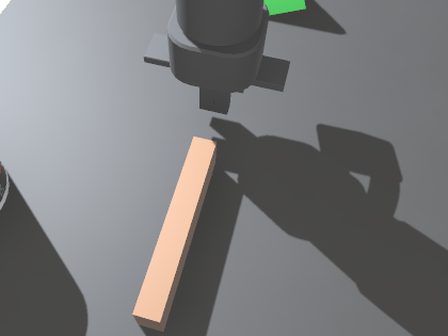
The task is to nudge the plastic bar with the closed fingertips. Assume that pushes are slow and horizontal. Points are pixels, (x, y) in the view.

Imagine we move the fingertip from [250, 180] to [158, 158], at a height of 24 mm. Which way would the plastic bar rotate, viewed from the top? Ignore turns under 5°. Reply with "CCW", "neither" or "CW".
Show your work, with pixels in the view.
In the view, it goes mostly left.
The center of mass is at [179, 228]. Projected to the push's height, it's at [178, 222].
The push's line passes above the center of mass.
Pushing left, above the center of mass, turns it counterclockwise.
Answer: CCW
